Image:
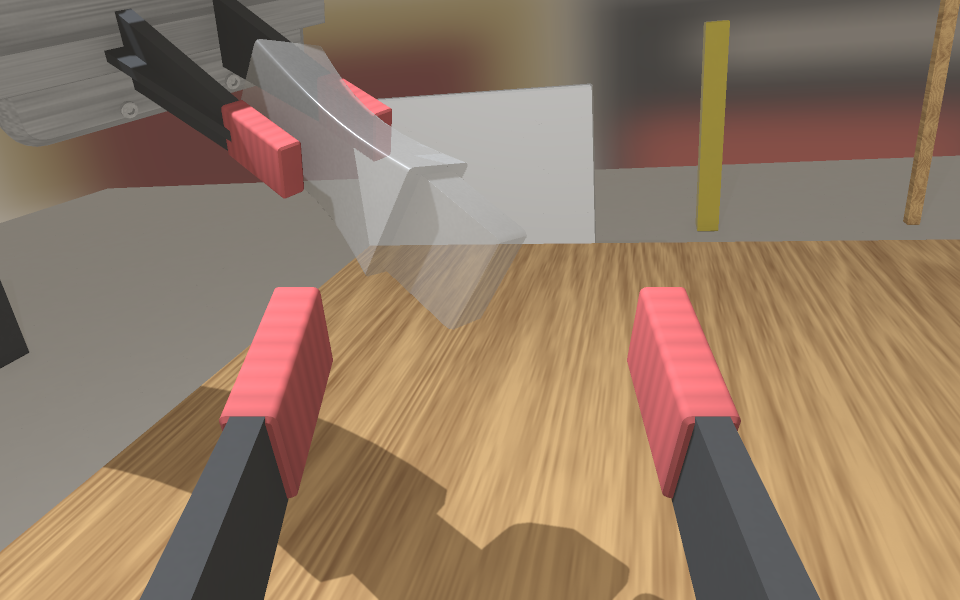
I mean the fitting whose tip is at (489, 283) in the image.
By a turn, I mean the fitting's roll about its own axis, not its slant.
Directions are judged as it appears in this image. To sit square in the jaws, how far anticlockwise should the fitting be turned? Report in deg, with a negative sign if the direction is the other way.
18
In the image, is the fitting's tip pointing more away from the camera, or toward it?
Toward
